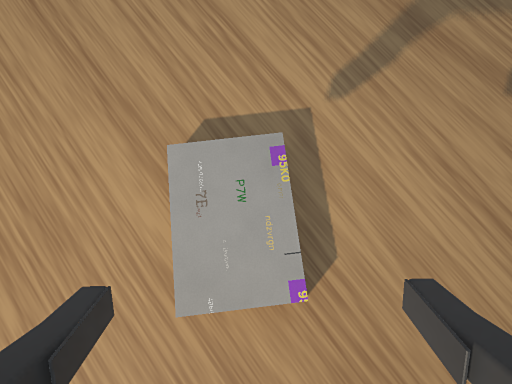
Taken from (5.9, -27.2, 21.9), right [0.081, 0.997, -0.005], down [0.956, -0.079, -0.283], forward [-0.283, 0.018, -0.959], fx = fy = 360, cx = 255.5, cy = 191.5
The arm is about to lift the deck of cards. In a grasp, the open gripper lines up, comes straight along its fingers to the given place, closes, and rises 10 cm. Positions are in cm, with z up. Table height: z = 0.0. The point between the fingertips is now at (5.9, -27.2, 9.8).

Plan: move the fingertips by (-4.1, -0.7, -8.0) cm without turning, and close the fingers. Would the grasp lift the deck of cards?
Yes.

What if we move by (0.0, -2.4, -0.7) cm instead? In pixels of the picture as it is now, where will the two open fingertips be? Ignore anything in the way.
(49, 306) and (324, 300)

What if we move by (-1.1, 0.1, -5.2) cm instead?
(158, 275) and (357, 271)

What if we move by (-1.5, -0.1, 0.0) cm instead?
(112, 253) and (392, 247)

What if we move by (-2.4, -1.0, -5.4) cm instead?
(136, 250) and (330, 246)

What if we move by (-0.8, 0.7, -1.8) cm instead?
(151, 277) and (399, 272)

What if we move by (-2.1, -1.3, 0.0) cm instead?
(76, 238) and (353, 232)

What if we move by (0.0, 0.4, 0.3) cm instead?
(120, 301) and (419, 294)
